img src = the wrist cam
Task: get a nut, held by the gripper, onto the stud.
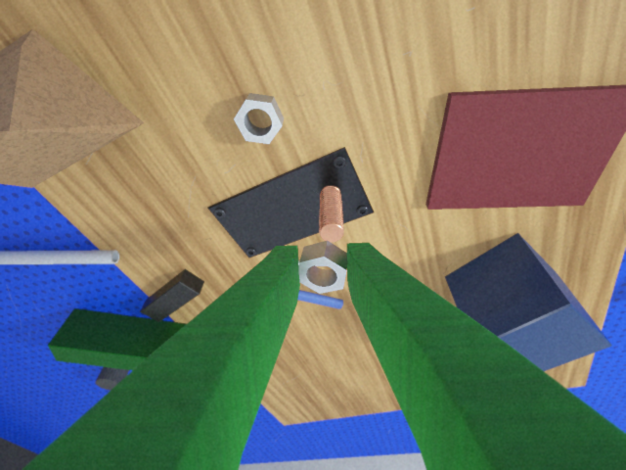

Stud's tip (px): (331, 233)
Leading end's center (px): (324, 259)
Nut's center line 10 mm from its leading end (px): (321, 275)
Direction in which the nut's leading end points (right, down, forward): [0.16, -0.63, 0.76]

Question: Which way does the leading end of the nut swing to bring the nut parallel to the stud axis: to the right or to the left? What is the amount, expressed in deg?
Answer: 7.8° left

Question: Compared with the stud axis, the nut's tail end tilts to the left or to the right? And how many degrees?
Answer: 7.8° left

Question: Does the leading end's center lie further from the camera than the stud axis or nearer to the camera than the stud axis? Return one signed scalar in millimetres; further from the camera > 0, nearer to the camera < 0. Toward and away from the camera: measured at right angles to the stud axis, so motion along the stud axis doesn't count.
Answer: -0.5
